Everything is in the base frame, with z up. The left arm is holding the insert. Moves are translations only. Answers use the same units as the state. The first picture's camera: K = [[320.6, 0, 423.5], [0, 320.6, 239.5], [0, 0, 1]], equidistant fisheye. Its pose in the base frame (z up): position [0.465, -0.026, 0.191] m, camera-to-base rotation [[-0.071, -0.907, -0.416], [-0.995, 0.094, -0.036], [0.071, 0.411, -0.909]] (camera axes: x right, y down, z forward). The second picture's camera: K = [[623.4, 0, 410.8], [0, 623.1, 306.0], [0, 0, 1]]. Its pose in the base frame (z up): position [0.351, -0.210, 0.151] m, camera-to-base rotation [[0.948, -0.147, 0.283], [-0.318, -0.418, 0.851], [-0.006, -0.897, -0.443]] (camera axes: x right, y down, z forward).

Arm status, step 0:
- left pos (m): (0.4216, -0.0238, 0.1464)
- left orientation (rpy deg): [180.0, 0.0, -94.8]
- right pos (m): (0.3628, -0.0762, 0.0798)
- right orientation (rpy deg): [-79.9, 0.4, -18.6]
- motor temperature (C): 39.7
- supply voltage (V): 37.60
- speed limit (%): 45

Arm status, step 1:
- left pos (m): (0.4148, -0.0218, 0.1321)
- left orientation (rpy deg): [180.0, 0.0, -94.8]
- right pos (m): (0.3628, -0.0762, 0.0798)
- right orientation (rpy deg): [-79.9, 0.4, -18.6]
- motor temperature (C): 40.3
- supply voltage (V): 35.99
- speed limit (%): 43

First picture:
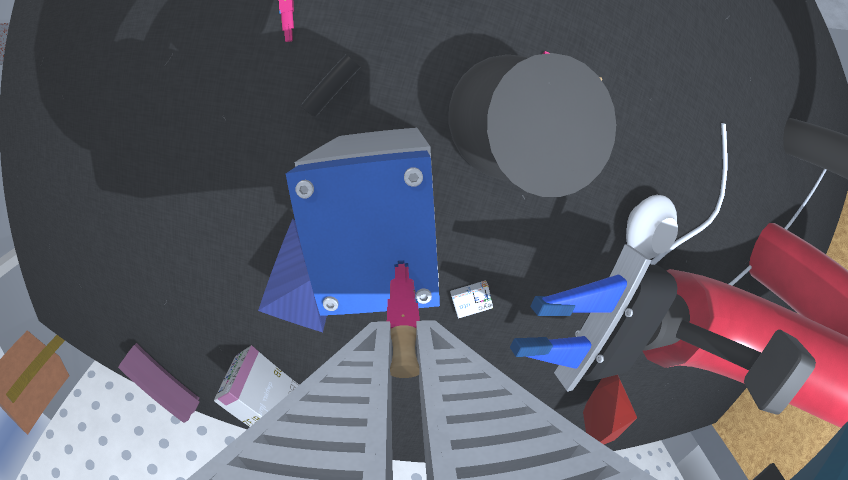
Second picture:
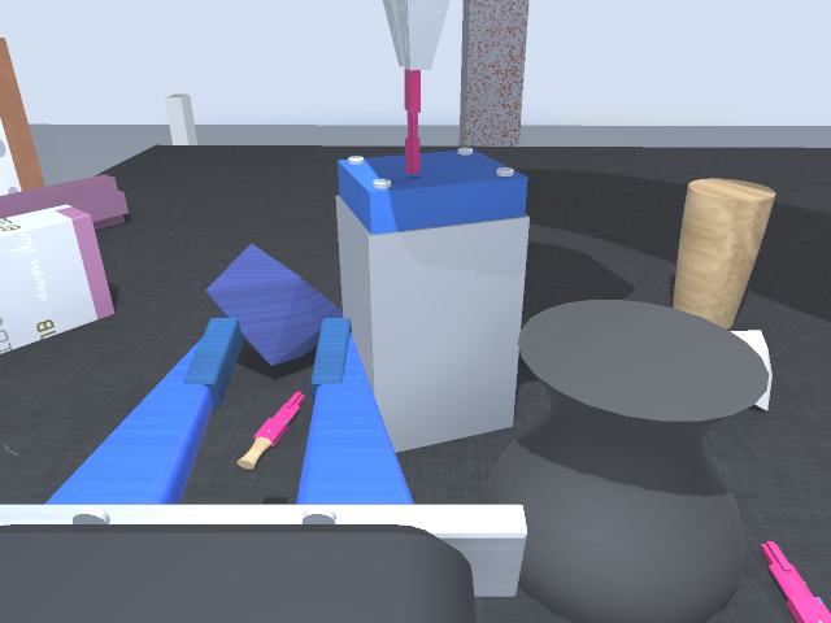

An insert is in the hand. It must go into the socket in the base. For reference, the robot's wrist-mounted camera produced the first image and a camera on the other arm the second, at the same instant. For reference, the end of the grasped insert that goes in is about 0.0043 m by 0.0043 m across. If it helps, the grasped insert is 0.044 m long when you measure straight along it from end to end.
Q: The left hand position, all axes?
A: (0.4148, -0.0218, 0.1321)

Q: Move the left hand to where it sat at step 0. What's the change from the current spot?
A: (0.0068, -0.0020, 0.0143)
